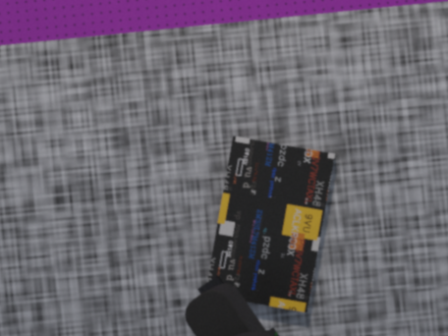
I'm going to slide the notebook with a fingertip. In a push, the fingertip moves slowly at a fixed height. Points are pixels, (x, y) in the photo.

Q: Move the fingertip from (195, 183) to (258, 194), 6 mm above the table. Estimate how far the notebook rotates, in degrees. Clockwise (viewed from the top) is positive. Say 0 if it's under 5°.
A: 17
